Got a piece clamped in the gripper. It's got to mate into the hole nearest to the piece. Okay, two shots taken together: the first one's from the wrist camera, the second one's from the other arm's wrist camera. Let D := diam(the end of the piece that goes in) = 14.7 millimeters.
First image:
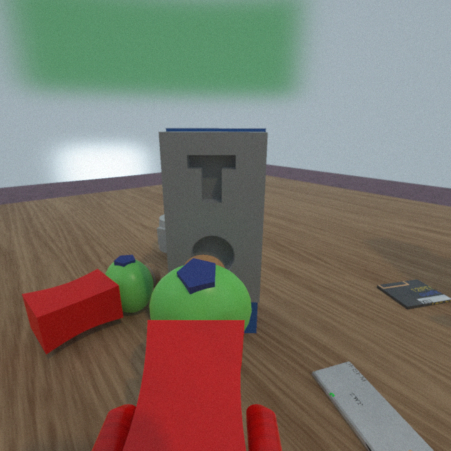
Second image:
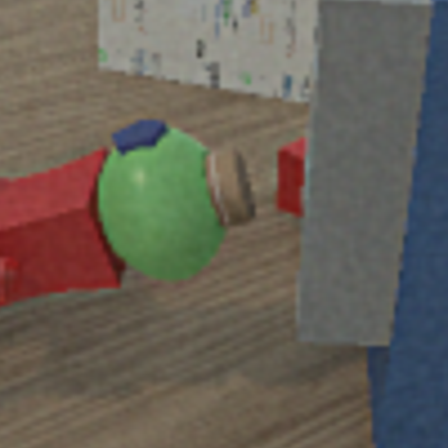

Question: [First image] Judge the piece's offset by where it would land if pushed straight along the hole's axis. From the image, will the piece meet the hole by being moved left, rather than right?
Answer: No
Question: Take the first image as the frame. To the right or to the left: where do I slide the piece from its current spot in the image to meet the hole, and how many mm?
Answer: To the right, 2 mm
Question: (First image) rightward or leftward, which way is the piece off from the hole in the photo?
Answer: leftward
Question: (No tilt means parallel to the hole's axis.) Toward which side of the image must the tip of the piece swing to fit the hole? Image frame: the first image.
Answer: Right
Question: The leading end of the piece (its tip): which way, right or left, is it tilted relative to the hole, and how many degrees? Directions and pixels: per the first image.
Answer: Left, 4.3°
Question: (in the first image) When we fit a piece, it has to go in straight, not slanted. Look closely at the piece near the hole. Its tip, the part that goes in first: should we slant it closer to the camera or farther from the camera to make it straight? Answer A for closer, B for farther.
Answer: B
